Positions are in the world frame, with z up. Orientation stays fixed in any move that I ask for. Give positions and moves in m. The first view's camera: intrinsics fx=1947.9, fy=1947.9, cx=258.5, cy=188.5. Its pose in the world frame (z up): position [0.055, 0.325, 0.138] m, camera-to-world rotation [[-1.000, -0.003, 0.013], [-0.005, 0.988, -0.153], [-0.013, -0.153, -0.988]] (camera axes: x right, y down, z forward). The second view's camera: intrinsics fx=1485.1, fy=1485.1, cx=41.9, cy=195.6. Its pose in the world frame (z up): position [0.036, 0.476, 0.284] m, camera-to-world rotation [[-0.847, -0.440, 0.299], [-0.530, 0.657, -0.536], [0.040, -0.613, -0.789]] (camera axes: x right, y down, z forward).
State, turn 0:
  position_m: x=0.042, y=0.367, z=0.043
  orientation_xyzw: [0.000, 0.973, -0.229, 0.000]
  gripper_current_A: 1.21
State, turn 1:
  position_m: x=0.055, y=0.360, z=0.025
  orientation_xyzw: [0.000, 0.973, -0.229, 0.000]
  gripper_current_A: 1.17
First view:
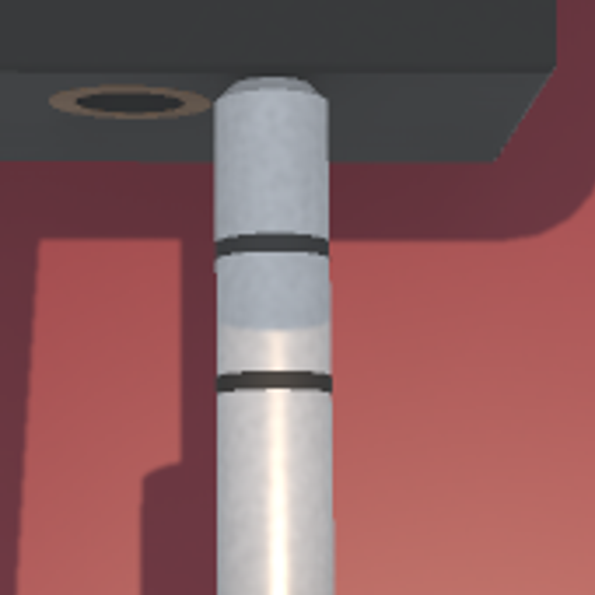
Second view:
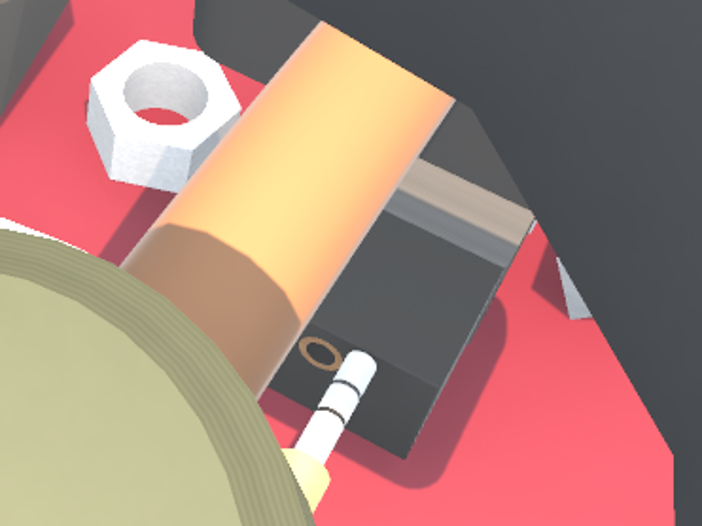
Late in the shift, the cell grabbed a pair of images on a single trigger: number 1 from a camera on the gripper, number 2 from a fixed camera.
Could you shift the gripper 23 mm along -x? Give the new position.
x=0.032, y=0.360, z=0.025

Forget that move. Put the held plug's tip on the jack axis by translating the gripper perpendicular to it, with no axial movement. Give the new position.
x=0.064, y=0.360, z=0.019

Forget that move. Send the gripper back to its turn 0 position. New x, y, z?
x=0.042, y=0.367, z=0.043
